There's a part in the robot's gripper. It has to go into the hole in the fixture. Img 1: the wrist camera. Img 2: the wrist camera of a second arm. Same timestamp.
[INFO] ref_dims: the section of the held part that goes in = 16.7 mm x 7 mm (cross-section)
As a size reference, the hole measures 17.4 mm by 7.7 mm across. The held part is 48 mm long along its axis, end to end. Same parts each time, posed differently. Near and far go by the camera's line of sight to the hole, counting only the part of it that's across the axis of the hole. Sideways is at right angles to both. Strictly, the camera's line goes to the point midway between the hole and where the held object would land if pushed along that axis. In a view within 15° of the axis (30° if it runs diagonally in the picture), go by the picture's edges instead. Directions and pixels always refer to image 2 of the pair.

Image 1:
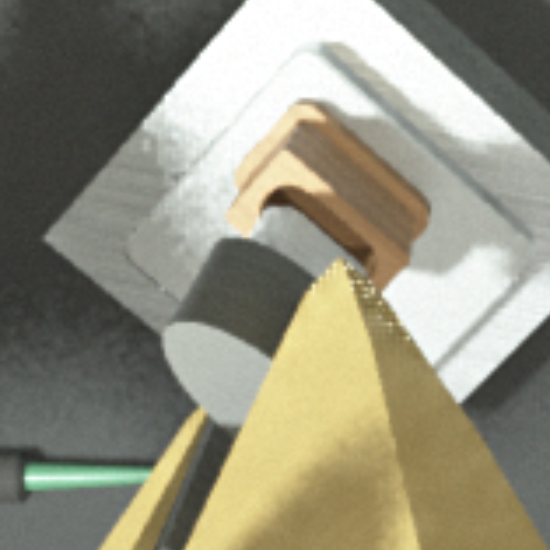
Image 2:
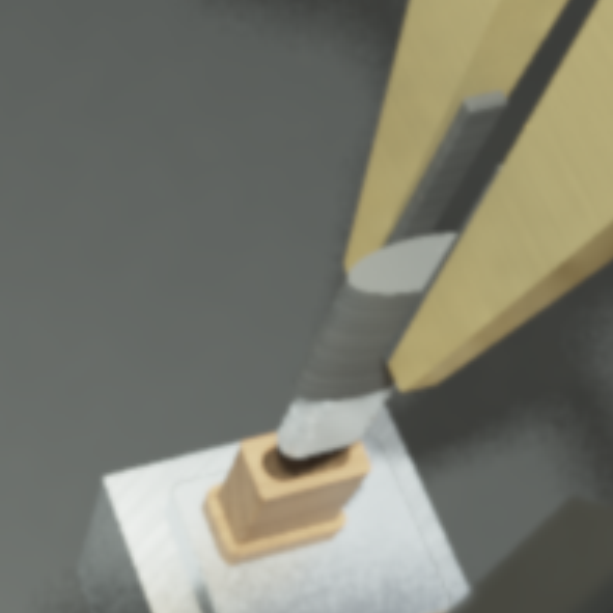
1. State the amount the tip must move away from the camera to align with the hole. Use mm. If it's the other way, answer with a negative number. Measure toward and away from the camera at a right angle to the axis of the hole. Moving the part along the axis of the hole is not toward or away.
0.0

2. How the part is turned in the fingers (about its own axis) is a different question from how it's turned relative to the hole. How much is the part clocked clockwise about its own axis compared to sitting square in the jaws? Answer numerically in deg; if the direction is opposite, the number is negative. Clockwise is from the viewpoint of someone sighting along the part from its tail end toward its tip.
0

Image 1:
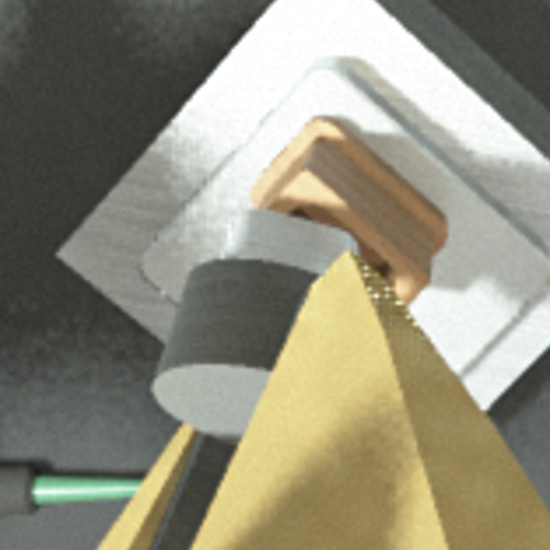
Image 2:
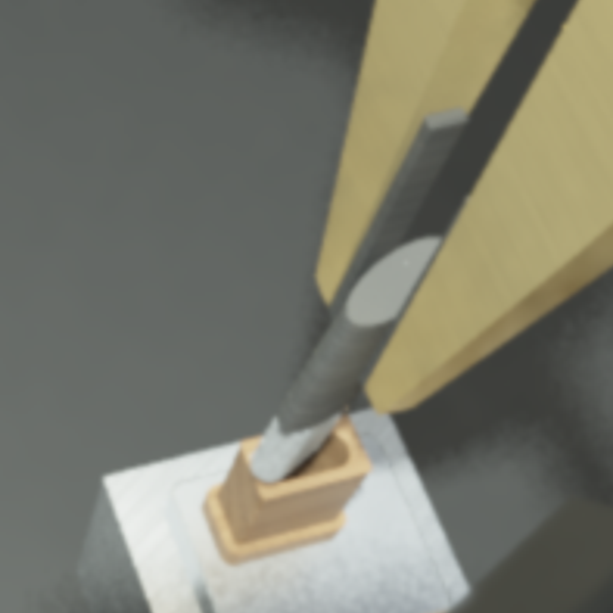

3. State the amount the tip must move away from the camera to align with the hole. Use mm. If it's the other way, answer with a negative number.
+4.9

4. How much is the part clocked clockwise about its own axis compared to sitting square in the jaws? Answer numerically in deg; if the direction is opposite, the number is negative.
-25

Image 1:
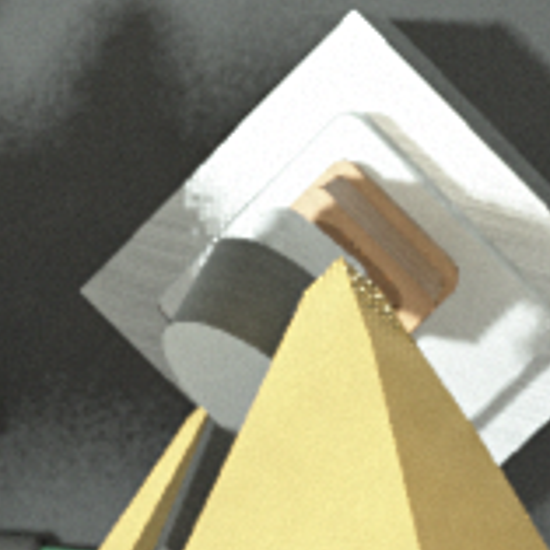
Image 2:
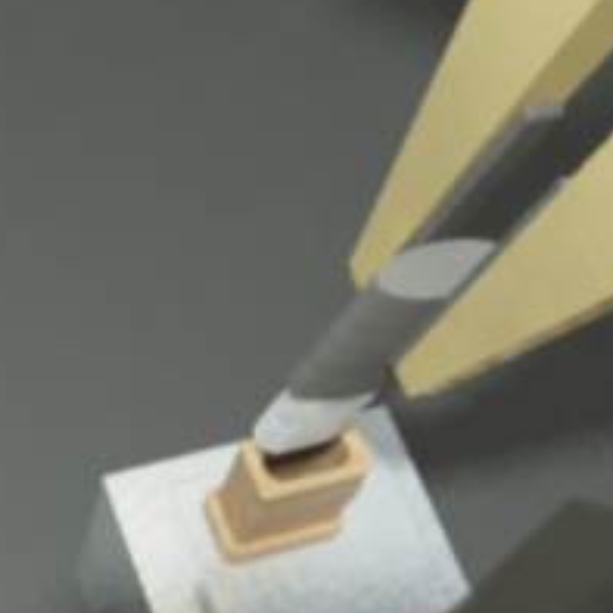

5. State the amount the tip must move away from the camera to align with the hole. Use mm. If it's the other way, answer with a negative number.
+3.1

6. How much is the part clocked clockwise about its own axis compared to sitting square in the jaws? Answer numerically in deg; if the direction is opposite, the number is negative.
0

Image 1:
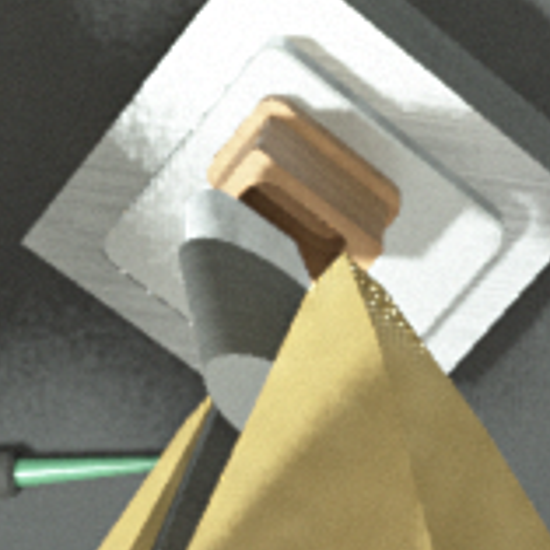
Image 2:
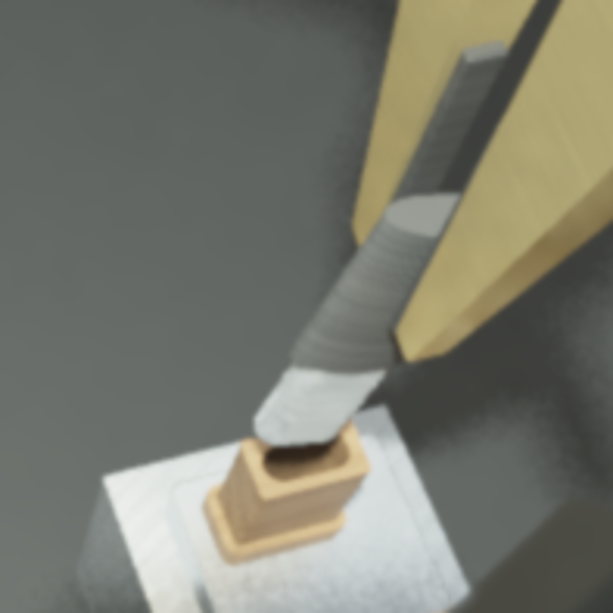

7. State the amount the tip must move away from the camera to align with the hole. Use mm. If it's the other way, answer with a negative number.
+5.0

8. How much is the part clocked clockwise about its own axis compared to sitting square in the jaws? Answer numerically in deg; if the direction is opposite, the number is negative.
+1

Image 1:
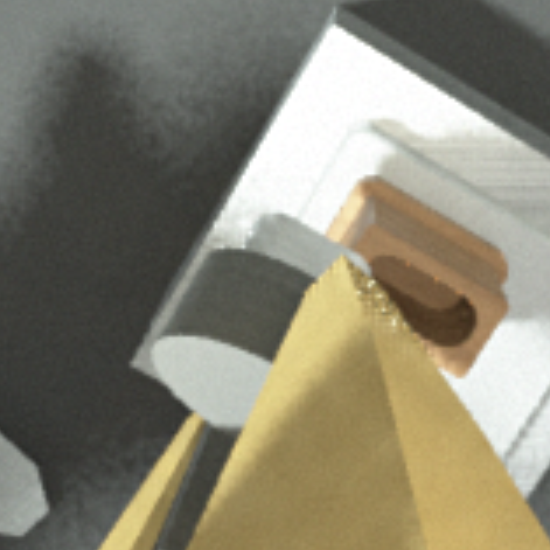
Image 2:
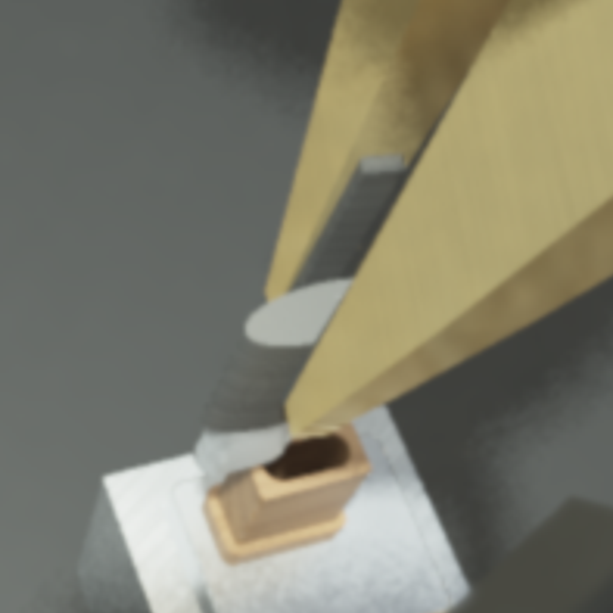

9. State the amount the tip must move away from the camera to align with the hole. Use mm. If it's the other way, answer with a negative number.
+11.5

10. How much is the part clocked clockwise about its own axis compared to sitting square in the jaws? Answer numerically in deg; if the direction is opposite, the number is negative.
-11
